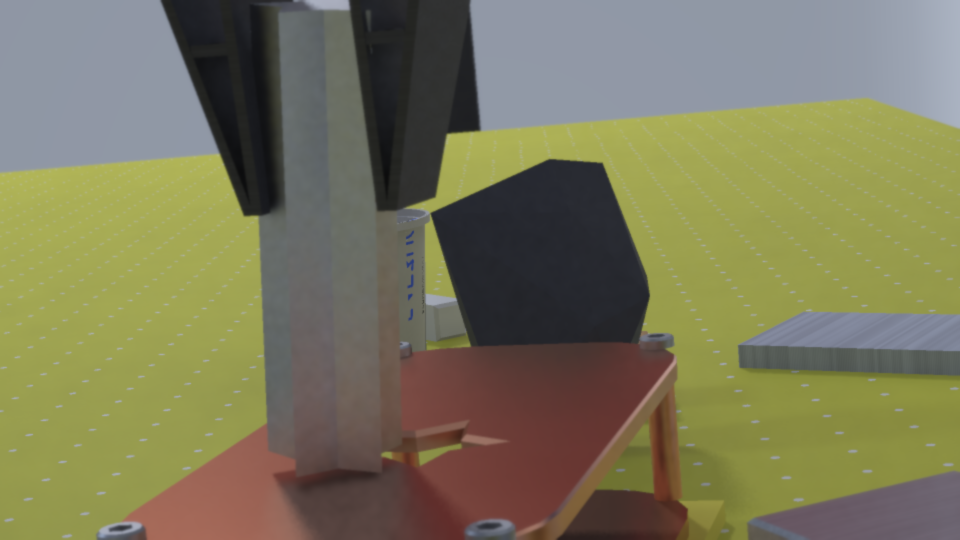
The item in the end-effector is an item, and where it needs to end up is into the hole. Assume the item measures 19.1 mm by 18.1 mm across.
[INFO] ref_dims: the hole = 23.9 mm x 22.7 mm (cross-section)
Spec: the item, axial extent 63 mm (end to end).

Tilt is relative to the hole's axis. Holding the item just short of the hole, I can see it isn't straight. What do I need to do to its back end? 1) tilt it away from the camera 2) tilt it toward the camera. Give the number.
1
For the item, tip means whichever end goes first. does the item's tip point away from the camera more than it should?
yes
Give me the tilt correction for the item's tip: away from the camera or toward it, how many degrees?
Toward the camera, 6°
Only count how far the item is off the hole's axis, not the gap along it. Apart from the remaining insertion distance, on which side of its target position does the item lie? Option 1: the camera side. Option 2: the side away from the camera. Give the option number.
1
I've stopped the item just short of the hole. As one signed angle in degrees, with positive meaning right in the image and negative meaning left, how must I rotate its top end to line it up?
-4°
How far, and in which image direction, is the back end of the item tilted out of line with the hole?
4° to the right
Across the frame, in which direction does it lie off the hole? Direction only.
left
